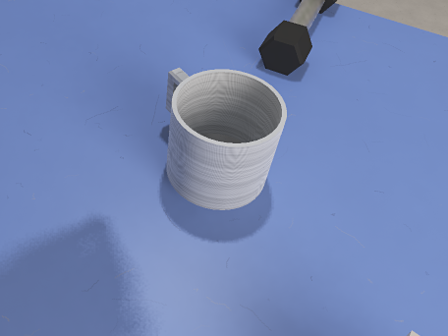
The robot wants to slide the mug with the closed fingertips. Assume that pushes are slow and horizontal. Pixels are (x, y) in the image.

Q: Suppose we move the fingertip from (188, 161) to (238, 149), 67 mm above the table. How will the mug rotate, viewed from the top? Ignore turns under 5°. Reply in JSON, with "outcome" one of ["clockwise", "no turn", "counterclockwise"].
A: {"outcome": "counterclockwise"}

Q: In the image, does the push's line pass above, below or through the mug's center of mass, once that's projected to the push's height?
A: Below it

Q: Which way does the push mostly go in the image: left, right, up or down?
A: right
